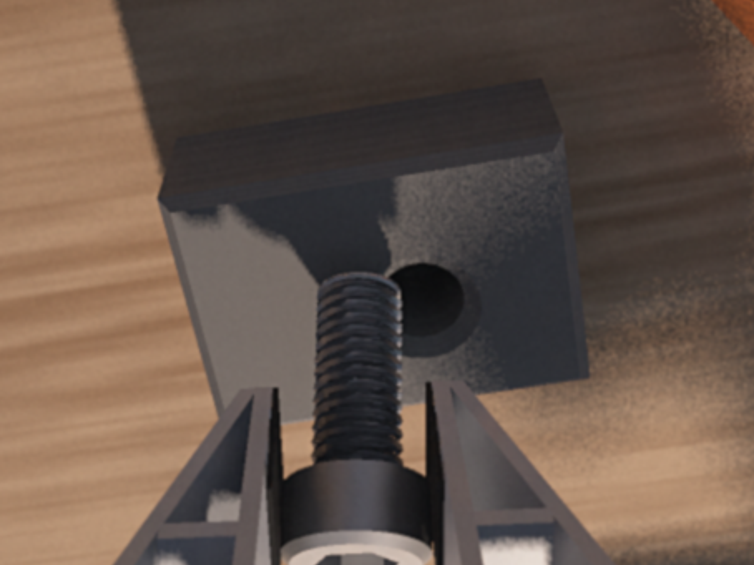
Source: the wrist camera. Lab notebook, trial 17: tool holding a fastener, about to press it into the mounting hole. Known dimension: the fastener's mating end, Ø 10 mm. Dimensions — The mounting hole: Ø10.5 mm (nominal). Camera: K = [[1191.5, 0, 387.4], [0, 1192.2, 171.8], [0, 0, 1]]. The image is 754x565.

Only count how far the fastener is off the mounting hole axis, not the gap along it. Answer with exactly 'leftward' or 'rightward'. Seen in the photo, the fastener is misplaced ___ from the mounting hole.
leftward
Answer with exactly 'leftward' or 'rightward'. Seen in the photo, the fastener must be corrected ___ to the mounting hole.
rightward
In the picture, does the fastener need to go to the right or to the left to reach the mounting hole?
It needs to go to the right.
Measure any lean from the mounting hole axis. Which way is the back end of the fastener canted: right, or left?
It's canted left.
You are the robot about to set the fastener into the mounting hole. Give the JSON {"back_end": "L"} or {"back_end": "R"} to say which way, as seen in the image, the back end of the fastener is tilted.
{"back_end": "L"}
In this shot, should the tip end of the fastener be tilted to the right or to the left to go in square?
It should be tilted to the left.
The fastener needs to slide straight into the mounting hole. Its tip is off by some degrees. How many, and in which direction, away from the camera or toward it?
30 degrees, toward the camera.
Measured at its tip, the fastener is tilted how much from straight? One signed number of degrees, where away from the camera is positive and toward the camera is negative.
-30°
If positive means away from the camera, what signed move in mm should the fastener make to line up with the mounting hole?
+4.3 mm
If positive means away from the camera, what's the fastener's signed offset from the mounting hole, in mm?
-4.3 mm
